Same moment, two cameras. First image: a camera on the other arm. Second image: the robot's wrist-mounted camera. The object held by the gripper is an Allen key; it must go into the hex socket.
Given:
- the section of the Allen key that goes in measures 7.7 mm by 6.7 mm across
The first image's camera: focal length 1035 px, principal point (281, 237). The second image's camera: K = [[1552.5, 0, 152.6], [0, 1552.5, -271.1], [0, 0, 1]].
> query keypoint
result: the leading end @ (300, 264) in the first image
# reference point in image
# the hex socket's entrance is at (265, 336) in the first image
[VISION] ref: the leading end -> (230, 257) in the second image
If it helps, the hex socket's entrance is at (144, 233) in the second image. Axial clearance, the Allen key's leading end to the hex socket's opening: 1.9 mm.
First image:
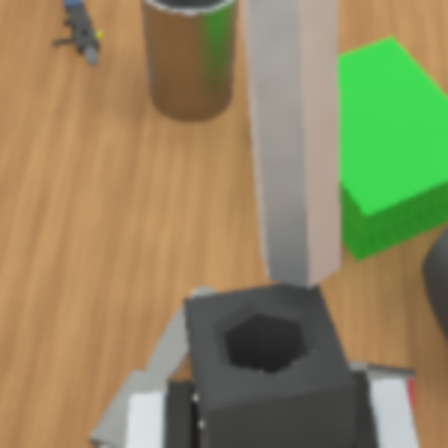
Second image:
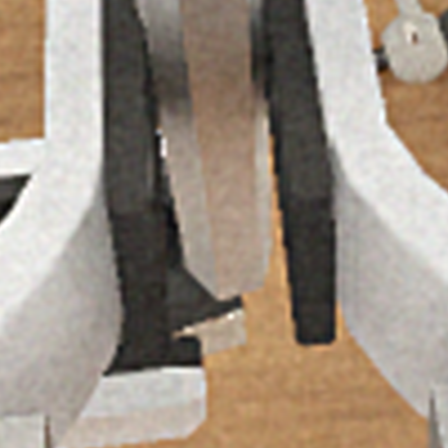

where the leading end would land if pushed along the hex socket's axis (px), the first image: (300, 280)
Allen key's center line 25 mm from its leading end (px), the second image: (218, 156)
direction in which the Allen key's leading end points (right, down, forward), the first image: [0.05, 0.78, 0.63]
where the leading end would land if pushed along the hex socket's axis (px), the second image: (230, 263)
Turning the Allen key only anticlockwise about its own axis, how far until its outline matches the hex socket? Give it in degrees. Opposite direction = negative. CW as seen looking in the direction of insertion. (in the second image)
0
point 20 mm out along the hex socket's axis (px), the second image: (125, 159)
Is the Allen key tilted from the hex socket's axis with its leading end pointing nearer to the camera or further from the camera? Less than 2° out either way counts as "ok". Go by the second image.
ok
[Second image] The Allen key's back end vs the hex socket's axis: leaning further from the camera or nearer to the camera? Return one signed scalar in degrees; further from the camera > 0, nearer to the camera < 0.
1
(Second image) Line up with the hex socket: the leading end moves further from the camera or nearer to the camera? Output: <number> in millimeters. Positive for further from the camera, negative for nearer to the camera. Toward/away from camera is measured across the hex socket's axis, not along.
4
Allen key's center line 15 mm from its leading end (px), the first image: (294, 127)
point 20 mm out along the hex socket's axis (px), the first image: (256, 145)
